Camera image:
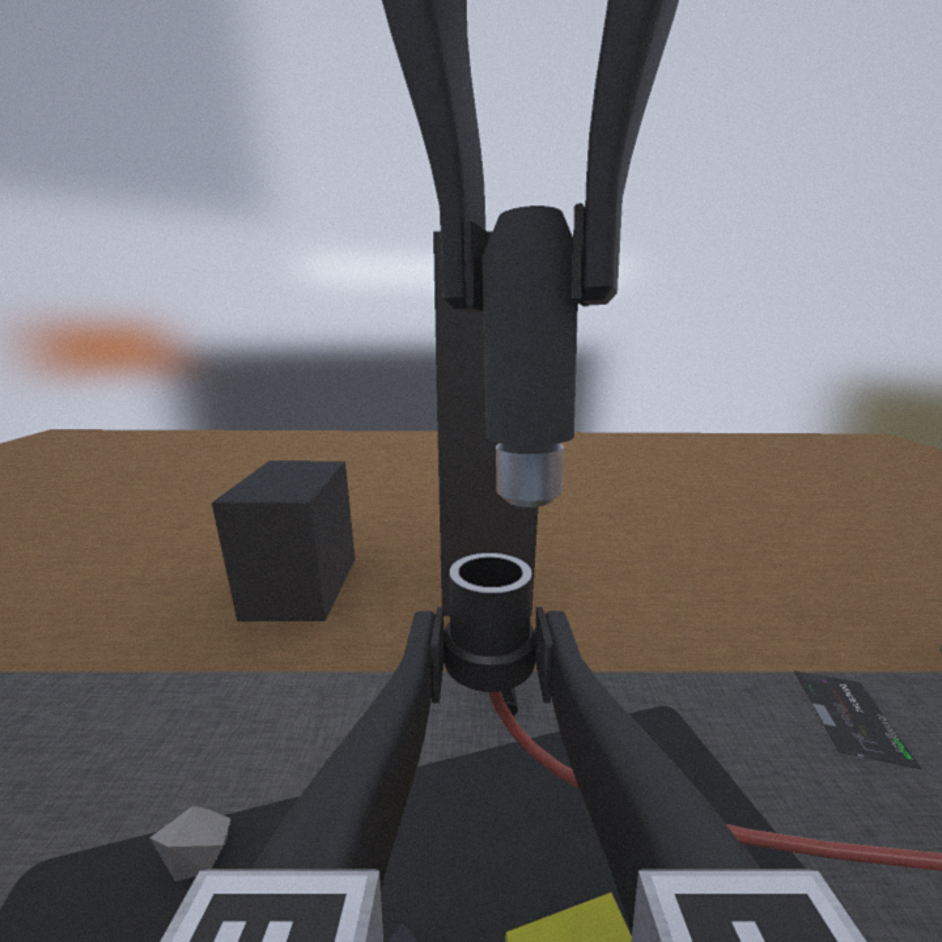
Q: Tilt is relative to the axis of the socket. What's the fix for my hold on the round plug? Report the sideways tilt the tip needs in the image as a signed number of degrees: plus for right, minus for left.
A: -2°
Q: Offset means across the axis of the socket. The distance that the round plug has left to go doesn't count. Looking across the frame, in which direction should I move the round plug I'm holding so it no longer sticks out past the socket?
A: To the left.
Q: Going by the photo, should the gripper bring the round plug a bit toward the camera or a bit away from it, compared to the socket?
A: A bit toward the camera, 2.1 mm.
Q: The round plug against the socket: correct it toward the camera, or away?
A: toward the camera
